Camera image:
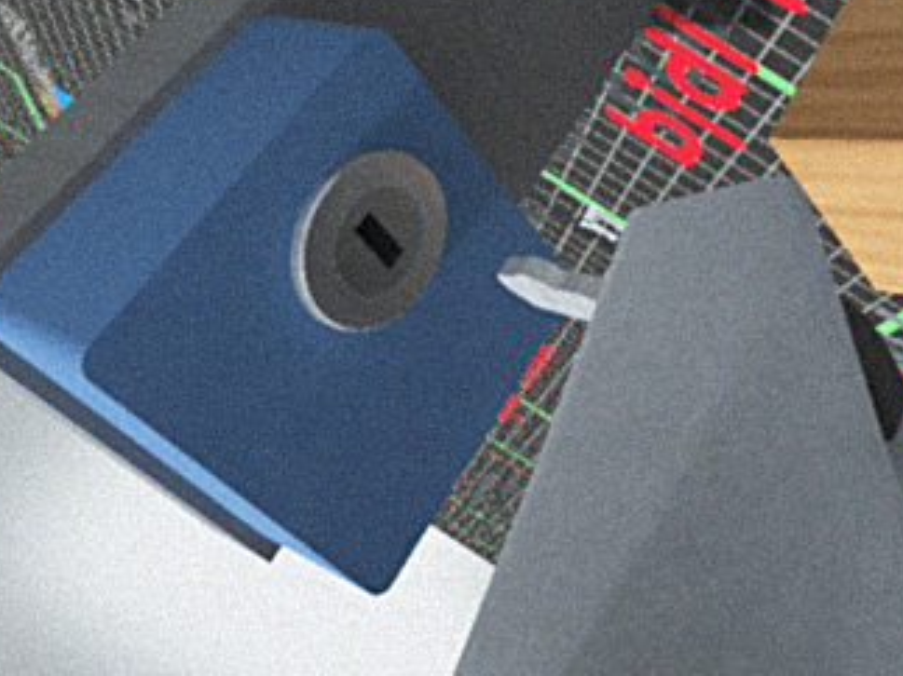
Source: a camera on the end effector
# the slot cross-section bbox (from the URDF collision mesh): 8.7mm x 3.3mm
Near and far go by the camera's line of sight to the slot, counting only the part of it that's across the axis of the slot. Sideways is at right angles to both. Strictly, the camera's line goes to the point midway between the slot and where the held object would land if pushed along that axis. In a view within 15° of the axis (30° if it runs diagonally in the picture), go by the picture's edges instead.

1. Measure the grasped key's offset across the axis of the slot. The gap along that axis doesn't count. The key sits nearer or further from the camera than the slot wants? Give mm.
Nearer, 0.7 mm.
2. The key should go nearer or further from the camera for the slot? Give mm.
Further, 0.7 mm.
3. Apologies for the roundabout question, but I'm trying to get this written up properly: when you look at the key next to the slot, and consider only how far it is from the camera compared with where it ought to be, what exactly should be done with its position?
Move it farther from the camera
